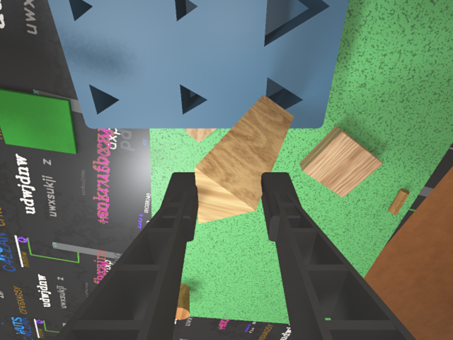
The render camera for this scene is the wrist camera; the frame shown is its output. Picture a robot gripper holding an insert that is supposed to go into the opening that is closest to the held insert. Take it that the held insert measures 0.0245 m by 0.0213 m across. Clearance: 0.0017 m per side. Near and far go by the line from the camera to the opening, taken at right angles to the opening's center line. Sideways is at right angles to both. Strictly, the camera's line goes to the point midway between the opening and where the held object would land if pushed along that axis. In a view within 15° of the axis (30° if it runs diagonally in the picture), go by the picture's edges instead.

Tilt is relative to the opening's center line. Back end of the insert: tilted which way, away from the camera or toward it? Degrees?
Toward the camera, 11°

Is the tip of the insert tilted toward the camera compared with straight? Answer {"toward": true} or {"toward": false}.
{"toward": false}

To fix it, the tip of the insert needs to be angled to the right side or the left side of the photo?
It needs to be angled to the left side.

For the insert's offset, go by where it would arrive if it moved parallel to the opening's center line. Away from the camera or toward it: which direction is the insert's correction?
Toward the camera.

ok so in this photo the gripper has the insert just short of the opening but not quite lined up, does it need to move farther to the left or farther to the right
farther to the right
